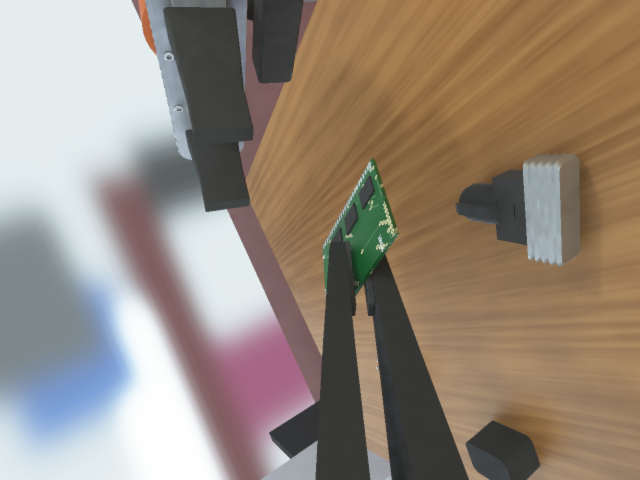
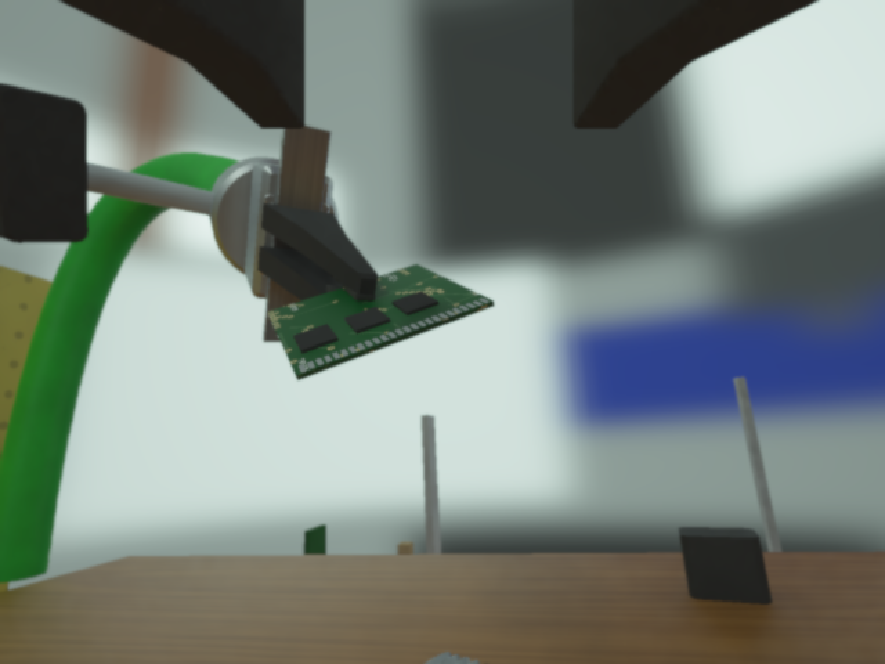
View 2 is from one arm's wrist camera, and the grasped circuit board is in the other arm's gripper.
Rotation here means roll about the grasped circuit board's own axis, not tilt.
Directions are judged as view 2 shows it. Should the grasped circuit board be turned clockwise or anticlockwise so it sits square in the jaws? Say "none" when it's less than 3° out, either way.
Clockwise
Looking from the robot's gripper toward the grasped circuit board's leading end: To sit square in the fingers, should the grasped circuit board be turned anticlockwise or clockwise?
Anticlockwise
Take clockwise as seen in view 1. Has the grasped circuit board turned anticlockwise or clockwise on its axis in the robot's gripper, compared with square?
Clockwise
